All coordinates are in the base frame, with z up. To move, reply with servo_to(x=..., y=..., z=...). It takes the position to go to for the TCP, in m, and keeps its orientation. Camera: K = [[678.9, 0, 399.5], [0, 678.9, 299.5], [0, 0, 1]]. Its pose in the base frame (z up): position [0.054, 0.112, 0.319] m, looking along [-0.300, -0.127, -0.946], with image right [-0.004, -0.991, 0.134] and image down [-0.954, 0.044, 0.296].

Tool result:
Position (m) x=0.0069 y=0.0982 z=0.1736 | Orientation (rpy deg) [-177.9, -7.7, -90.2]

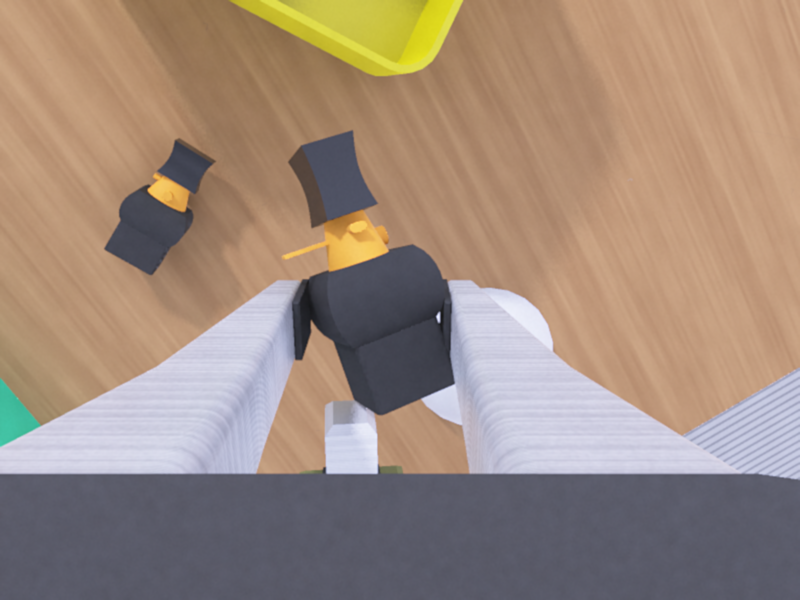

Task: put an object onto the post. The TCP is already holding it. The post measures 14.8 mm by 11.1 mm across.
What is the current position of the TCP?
x=0.0069 y=0.0982 z=0.1736
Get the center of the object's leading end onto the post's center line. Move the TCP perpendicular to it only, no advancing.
servo_to(x=0.0070, y=0.1100, z=0.1702)
